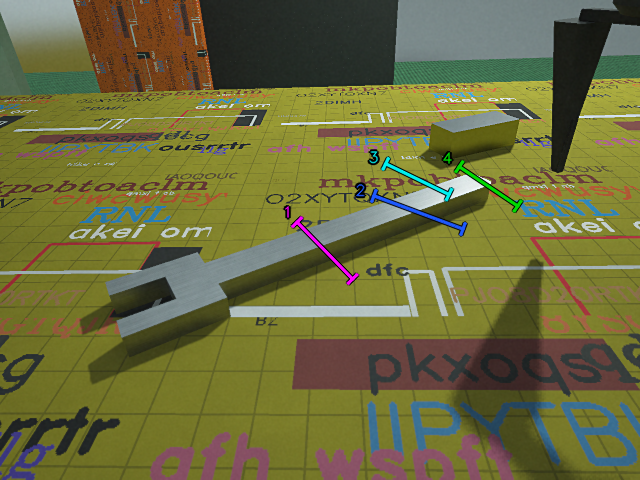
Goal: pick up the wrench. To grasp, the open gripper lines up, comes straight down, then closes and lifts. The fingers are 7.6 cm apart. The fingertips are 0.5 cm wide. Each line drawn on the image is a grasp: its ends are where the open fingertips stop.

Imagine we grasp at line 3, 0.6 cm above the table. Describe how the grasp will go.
A finger hits the wrench on the way in.
